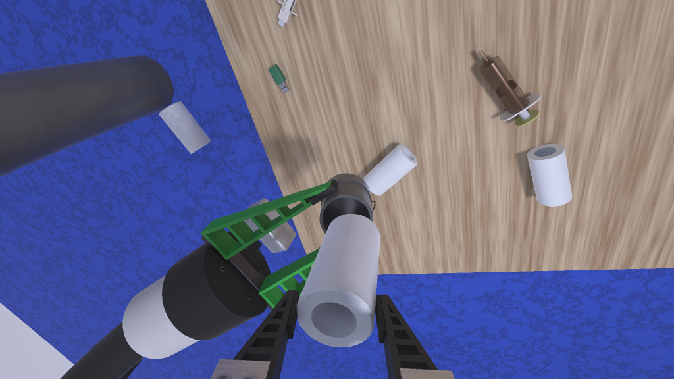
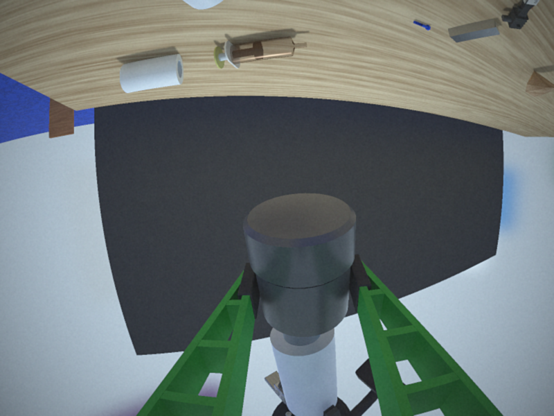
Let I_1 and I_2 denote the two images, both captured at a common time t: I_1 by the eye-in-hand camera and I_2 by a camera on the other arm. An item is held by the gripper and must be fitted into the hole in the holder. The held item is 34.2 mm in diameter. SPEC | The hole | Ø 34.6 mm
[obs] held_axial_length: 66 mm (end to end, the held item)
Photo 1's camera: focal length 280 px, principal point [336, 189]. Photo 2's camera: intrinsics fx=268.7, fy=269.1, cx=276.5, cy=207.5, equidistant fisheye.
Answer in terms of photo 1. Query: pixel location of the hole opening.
[346, 219]
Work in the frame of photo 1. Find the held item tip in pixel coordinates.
[353, 237]
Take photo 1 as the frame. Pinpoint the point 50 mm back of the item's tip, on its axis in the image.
[339, 294]
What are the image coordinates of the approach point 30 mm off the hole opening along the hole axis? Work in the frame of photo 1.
[346, 241]
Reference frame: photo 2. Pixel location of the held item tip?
[302, 332]
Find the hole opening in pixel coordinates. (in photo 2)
[305, 304]
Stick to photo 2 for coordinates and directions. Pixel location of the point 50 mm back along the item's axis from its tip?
[310, 386]
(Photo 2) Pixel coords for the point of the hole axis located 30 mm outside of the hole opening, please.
[307, 343]
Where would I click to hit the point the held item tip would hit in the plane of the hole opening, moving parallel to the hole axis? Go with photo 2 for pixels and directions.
[299, 300]
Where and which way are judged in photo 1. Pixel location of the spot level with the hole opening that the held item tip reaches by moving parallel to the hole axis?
[352, 220]
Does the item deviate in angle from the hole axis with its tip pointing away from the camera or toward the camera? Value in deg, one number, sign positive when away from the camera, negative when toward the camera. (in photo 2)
+8
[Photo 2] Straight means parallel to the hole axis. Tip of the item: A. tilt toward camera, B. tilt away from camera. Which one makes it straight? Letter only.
A
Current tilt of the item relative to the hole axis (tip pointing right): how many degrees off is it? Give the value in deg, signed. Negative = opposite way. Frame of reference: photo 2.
-3
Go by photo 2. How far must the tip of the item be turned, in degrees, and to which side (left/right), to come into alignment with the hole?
3 degrees, right
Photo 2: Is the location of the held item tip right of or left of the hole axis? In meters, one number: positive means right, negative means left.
-0.003
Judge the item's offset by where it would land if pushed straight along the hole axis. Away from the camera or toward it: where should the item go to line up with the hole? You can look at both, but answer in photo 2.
Toward it
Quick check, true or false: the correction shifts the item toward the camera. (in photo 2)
True
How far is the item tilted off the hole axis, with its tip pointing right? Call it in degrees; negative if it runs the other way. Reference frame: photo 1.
+9
